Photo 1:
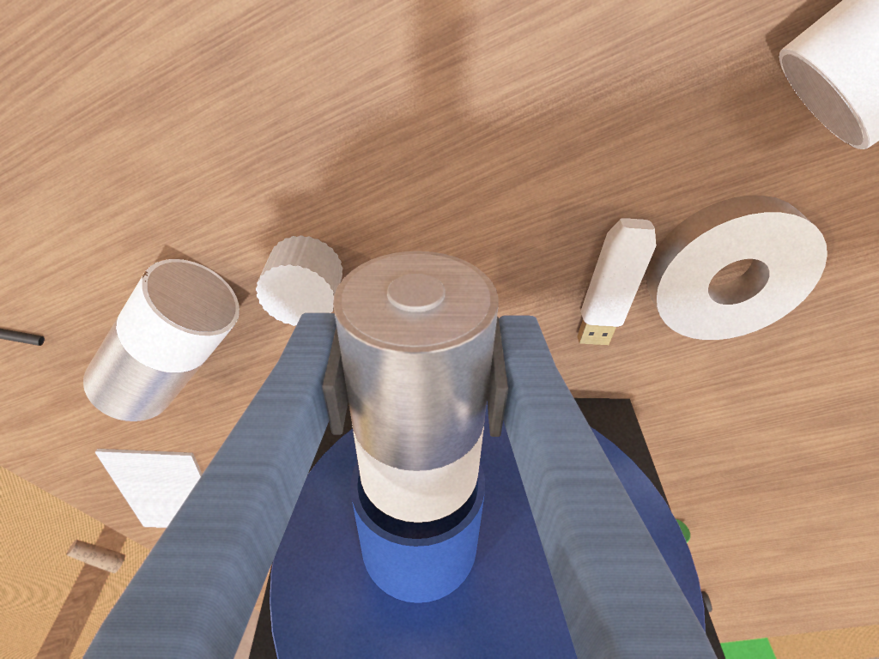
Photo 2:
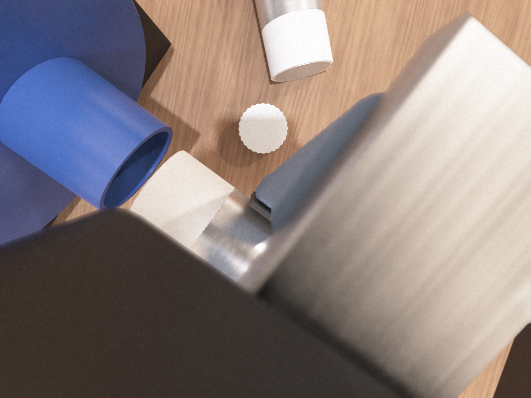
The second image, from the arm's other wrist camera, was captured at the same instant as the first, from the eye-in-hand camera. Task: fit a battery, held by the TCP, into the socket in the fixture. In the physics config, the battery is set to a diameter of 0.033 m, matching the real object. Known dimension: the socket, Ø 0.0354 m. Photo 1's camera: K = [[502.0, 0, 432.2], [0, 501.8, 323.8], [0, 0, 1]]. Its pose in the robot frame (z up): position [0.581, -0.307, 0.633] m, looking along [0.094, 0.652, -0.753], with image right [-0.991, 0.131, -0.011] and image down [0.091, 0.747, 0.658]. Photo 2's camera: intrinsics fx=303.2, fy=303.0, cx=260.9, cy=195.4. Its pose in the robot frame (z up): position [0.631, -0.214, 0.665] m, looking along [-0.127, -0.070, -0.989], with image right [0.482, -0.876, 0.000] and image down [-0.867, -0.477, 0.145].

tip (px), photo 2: [157, 185]

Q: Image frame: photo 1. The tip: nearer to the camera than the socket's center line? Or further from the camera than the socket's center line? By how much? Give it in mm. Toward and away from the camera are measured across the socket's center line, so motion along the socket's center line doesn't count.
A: nearer, 1 mm

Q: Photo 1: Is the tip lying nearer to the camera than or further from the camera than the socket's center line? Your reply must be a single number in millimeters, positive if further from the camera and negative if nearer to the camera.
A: -1
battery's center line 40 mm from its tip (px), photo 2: [243, 247]
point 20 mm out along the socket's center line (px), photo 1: [417, 439]
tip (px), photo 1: [419, 466]
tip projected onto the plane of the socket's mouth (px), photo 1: [419, 483]

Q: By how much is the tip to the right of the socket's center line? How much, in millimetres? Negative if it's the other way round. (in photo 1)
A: 0
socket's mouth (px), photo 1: [418, 480]
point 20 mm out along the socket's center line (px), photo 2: [183, 201]
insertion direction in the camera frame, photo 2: [-0.80, -0.59, -0.09]
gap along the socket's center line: 9 mm
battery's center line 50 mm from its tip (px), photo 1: [416, 335]
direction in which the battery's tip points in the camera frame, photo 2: [-0.80, -0.59, -0.09]
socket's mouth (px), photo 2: [139, 170]

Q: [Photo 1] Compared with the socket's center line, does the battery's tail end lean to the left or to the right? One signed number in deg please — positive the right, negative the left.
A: 0

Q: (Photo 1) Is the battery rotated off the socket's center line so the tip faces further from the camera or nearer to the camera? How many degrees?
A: 0°

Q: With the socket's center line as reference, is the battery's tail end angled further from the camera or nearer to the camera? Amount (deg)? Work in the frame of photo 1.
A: 0°
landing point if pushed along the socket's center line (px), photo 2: [137, 171]

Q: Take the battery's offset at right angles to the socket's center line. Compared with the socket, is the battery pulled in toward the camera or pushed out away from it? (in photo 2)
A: Pulled in
